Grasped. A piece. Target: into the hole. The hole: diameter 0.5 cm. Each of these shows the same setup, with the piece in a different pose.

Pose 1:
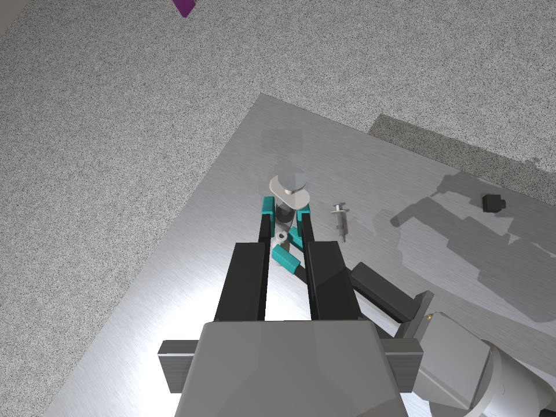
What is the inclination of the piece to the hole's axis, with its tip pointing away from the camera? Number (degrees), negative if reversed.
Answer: 2

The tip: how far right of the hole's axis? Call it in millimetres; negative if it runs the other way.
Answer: -0.8

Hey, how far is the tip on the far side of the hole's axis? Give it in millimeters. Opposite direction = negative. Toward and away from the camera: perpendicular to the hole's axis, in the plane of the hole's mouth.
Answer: -0.7

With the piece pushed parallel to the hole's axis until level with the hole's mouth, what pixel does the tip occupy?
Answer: (280, 236)

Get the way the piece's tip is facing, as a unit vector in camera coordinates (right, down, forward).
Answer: [-0.08, 0.49, 0.87]

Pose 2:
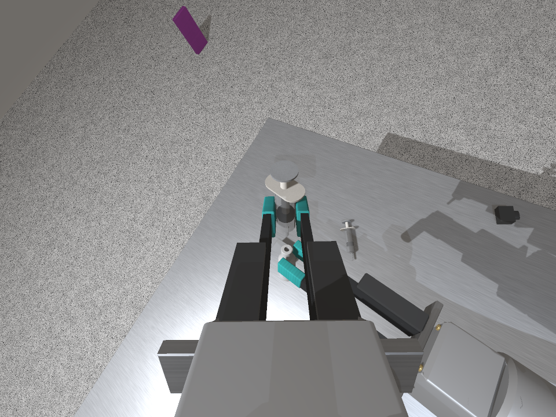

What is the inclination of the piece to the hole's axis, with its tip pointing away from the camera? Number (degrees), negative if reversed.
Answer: -1

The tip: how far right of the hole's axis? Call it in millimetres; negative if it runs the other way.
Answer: 0.0

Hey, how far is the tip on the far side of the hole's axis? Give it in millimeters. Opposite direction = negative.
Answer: 1.4

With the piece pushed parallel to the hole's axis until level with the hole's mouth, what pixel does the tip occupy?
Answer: (286, 247)

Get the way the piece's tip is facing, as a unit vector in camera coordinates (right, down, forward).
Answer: [0.04, 0.60, 0.80]

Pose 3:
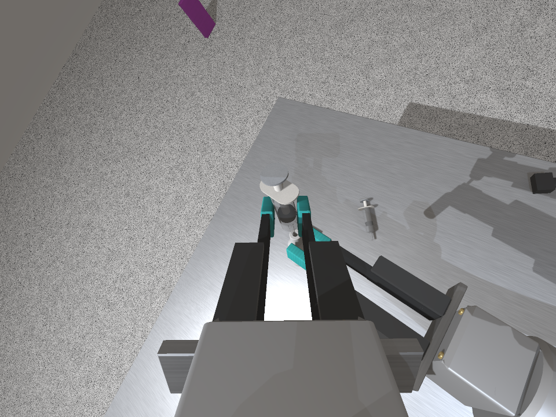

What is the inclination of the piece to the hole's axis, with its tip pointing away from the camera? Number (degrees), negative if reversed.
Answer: -2

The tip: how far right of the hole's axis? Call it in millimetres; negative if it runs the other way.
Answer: -1.5

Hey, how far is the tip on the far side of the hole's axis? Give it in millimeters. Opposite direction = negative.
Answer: -2.2

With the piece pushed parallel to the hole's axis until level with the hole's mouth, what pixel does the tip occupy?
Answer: (293, 236)

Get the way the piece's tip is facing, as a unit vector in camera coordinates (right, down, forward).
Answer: [0.20, 0.56, 0.81]
